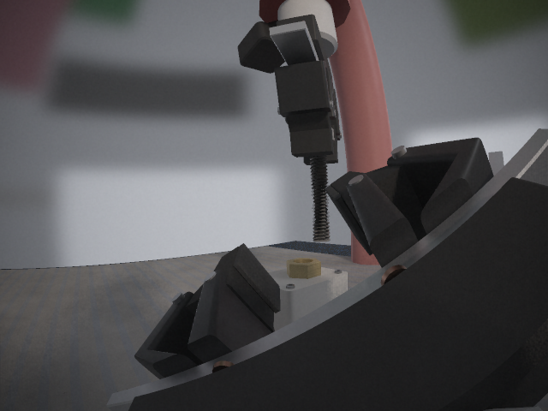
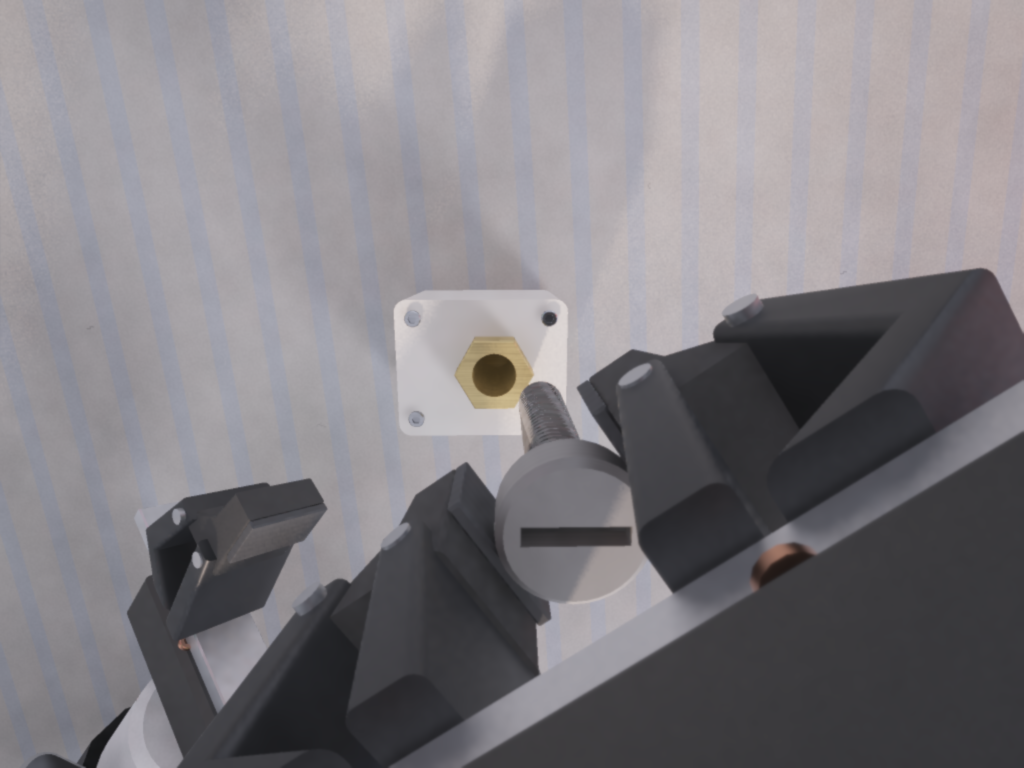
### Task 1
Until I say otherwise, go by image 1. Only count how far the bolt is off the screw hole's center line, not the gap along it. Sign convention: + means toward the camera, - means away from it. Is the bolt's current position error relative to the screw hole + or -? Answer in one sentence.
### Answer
The error is -.

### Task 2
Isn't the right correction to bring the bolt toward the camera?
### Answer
Yes

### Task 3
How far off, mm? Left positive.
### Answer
-12.2 mm
